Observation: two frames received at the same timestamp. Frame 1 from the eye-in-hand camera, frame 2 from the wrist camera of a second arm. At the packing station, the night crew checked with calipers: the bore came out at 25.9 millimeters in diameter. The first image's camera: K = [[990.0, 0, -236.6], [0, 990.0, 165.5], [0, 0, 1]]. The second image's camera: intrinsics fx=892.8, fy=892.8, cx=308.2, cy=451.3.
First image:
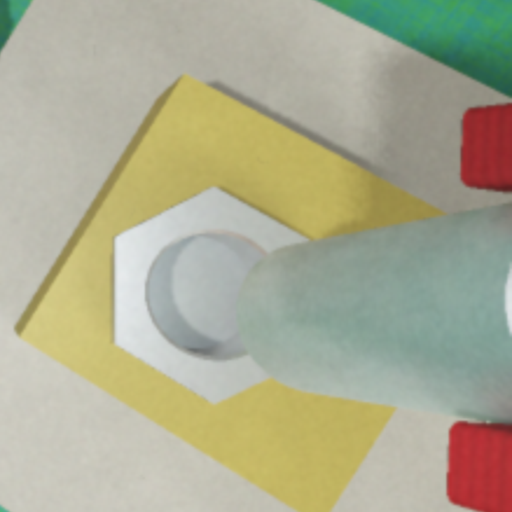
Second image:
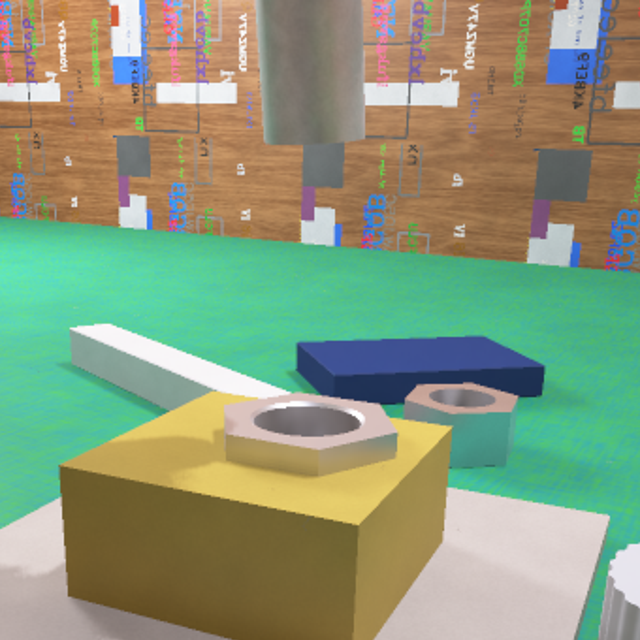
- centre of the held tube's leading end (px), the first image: [314, 317]
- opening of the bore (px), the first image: [214, 294]
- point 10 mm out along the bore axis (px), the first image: [226, 295]
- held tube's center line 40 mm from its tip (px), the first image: [470, 315]
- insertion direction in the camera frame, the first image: [0.21, 0.10, 0.97]
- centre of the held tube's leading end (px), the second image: [314, 140]
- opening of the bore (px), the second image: [307, 418]
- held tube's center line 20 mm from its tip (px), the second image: [310, 38]
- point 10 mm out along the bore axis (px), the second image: [308, 377]
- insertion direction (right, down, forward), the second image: [-0.03, 0.94, 0.33]
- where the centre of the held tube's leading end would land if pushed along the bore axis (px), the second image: [307, 416]
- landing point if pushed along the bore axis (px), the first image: [213, 301]
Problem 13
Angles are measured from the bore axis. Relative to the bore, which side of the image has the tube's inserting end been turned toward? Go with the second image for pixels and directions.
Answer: Right
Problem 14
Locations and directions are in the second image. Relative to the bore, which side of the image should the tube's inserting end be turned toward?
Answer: Left
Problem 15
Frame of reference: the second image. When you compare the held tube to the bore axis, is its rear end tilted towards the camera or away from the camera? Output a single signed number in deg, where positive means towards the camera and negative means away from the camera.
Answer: 4
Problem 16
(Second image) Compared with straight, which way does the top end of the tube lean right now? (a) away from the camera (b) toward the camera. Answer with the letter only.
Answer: b
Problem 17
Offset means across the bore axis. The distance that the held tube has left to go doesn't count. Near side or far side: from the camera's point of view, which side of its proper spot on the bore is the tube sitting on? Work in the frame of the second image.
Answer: Far side
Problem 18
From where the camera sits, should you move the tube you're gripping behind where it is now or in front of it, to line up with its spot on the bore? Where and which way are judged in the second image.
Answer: In front
